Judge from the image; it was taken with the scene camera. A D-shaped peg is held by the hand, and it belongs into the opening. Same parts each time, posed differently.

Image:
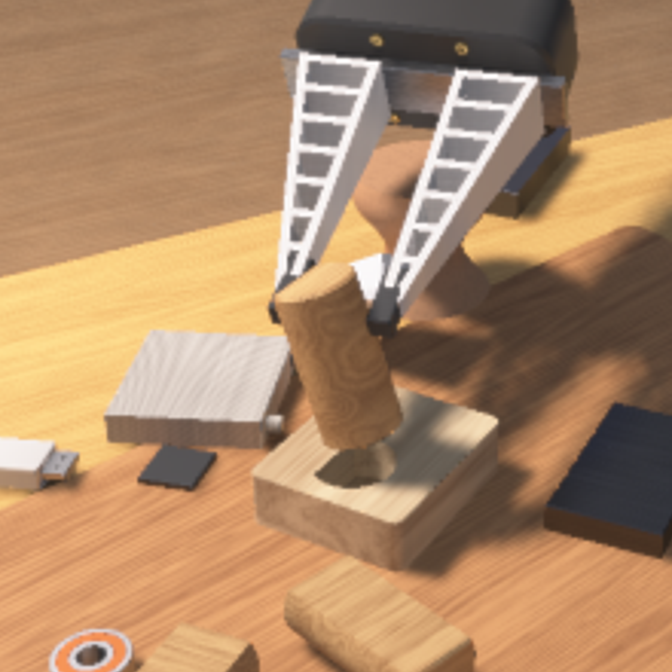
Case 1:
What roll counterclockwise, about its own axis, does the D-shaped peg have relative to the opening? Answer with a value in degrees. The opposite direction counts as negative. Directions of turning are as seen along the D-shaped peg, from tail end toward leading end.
-2.1
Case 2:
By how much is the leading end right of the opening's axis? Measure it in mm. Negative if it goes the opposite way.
3.8
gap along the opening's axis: 12.5 mm

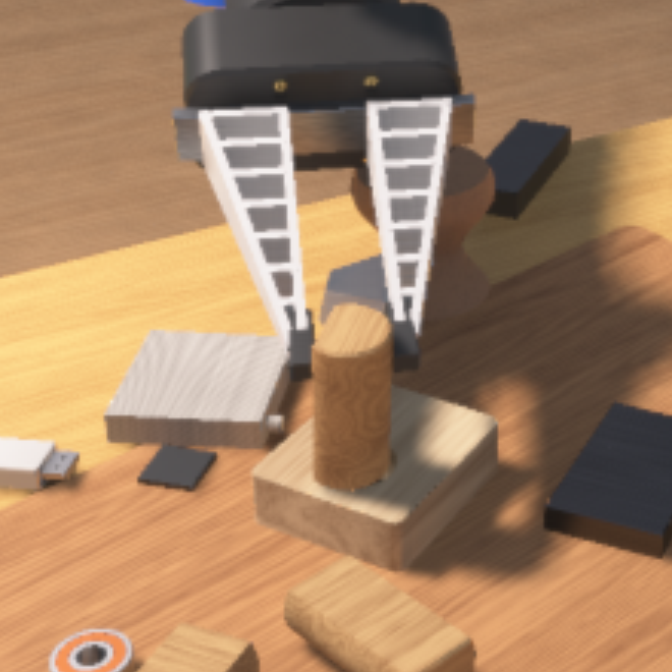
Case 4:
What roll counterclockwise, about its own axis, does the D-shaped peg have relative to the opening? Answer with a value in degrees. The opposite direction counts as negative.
17.0
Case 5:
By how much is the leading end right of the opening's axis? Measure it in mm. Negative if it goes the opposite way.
-2.7
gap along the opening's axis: 2.7 mm

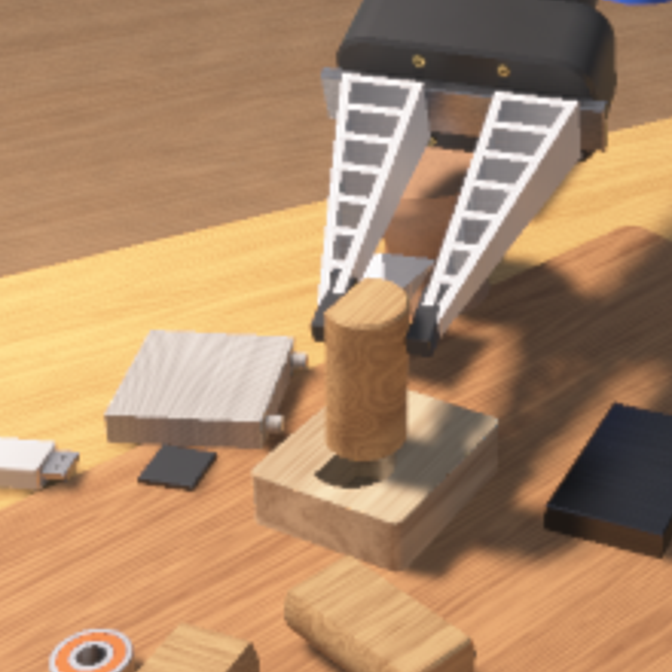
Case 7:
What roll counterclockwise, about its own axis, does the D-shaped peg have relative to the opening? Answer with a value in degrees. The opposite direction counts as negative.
0.7
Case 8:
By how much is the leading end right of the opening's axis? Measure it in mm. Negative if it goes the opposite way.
4.2
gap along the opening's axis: 7.9 mm

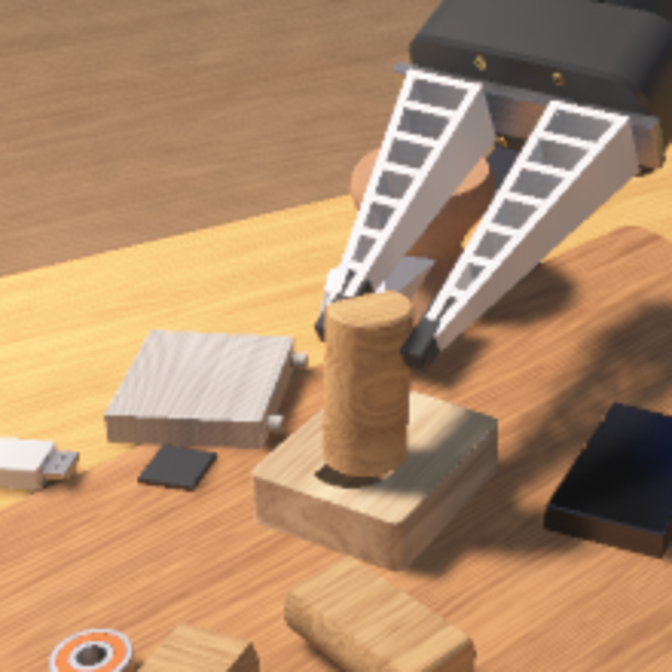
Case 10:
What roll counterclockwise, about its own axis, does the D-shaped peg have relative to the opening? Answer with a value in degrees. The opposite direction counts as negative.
-28.3
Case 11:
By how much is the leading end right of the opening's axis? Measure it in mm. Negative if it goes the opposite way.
3.7
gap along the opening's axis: 4.7 mm

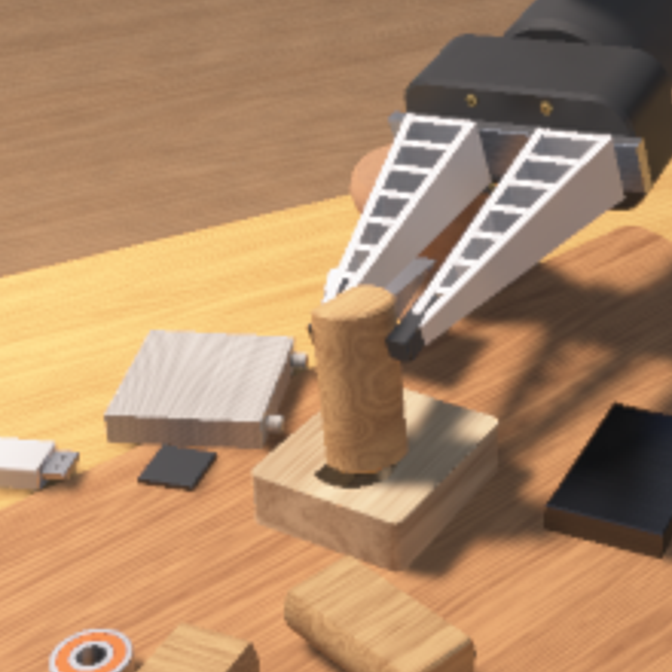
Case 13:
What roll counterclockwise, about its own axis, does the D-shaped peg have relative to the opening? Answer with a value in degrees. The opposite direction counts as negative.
-0.5
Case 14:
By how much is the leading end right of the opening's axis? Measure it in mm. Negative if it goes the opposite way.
4.4
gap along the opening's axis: 2.4 mm

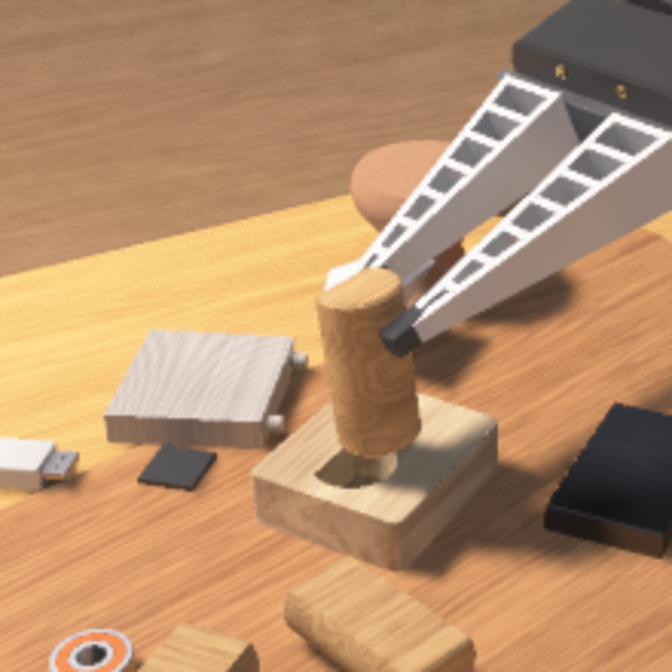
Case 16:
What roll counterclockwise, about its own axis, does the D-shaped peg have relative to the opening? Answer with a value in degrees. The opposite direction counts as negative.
-11.4
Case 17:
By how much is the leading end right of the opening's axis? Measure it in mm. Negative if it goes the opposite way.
9.5
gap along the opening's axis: 12.0 mm

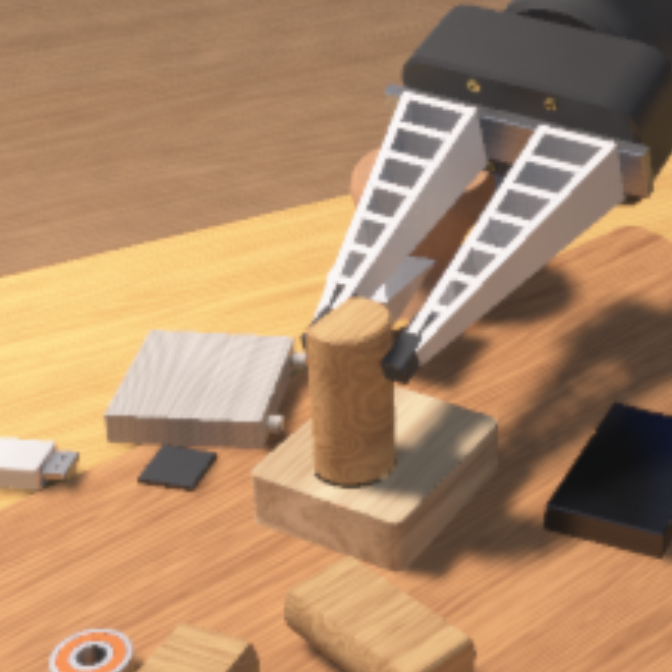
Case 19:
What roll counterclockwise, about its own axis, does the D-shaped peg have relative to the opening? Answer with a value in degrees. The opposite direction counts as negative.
0.0
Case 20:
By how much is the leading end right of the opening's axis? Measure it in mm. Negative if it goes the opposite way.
0.0
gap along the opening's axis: 0.8 mm

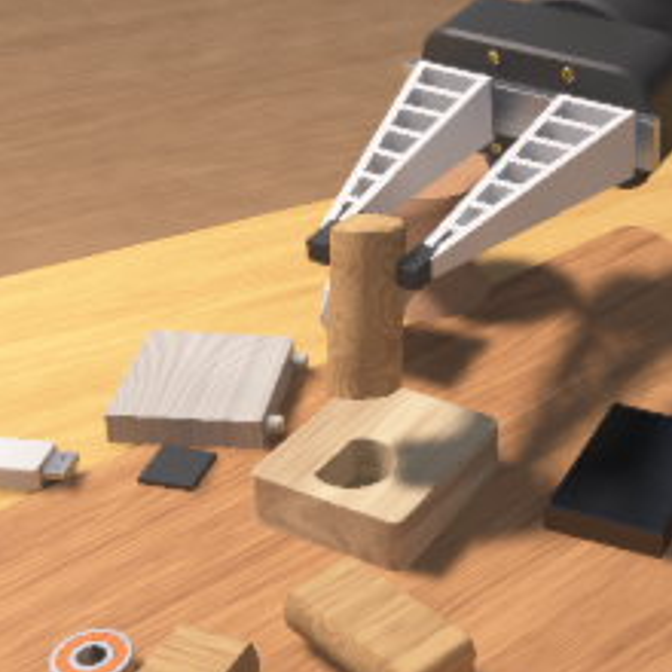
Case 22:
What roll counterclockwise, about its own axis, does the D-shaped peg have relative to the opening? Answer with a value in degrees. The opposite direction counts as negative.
20.1
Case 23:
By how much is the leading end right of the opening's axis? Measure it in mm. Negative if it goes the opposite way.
2.6
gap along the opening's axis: 29.8 mm
